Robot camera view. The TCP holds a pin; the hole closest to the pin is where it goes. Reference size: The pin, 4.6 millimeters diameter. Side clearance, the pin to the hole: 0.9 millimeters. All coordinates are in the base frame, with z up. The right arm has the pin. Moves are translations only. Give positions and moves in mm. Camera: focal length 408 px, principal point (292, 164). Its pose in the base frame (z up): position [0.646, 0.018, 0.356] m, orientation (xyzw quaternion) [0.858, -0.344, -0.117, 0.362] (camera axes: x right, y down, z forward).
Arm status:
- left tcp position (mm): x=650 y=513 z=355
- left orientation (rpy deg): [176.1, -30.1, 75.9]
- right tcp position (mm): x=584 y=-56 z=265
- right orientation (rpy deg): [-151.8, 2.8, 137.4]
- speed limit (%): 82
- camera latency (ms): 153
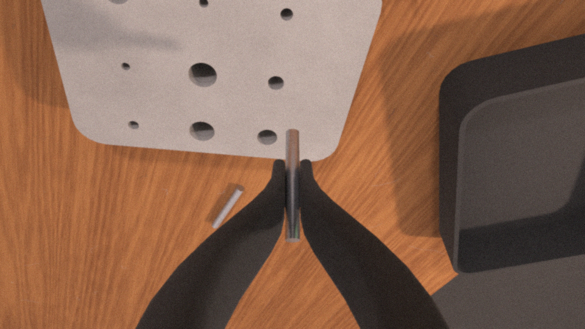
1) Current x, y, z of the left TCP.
x=650 y=513 z=355
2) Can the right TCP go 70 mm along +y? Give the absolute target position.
x=584 y=14 z=265
